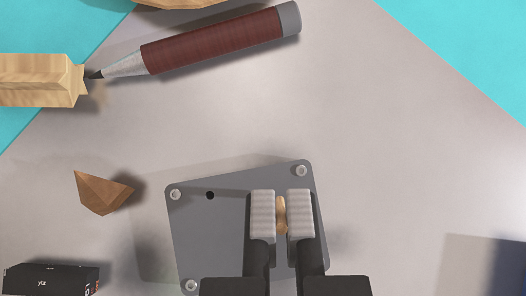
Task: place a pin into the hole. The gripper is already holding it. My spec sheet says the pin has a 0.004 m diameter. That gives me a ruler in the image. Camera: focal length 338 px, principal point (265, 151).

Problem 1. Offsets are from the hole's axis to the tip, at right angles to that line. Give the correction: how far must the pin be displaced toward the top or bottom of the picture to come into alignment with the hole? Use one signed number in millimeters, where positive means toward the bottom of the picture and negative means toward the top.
-1 mm

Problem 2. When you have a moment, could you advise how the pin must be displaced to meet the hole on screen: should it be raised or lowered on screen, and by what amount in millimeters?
Raised, 1 mm

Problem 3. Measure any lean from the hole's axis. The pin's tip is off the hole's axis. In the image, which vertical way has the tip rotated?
Up

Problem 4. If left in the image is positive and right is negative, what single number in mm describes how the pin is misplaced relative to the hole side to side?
-34 mm
